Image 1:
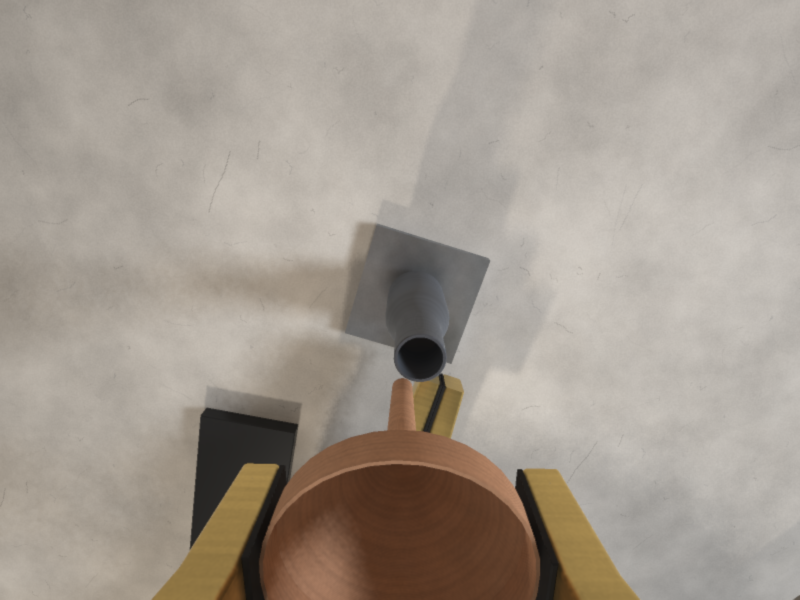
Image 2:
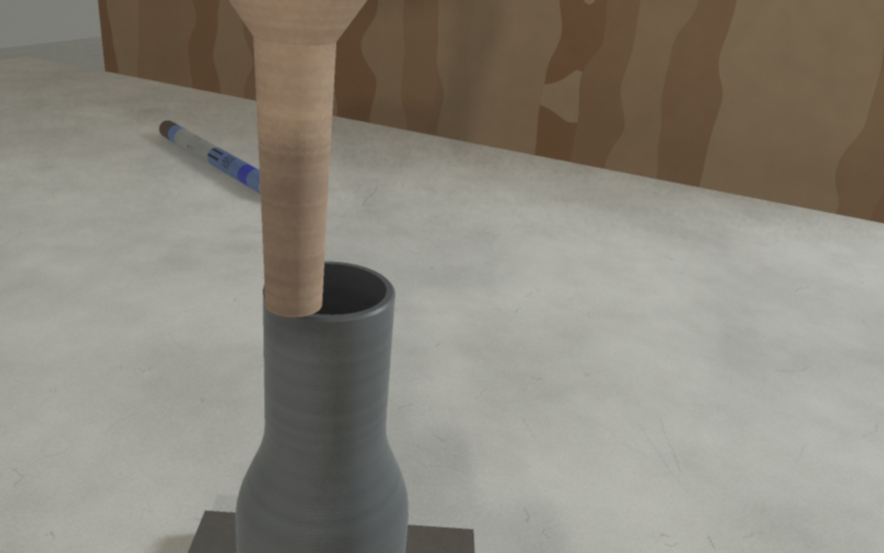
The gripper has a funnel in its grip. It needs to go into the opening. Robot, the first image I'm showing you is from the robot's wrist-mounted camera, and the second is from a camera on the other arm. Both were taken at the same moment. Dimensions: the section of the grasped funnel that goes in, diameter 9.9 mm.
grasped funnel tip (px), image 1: (402, 387)
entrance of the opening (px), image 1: (420, 358)
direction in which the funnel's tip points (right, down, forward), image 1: [0.01, -0.29, 0.96]
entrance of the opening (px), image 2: (330, 287)
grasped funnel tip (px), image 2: (293, 303)
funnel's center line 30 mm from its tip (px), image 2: (294, 91)
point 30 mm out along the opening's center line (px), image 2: (335, 99)
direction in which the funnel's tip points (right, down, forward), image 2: [-0.09, 0.90, 0.43]
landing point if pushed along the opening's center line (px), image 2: (293, 323)
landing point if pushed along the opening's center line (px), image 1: (402, 383)

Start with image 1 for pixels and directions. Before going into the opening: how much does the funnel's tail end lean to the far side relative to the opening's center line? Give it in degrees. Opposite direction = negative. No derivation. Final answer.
0

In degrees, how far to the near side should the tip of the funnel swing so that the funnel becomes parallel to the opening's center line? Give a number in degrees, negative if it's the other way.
0

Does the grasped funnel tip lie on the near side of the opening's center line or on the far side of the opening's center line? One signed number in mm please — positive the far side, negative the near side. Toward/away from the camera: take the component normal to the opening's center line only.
10.6

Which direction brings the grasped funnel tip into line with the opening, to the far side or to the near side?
near side

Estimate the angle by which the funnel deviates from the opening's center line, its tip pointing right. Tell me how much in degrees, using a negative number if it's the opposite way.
0

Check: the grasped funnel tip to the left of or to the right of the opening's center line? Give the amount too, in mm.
left, 7.4 mm
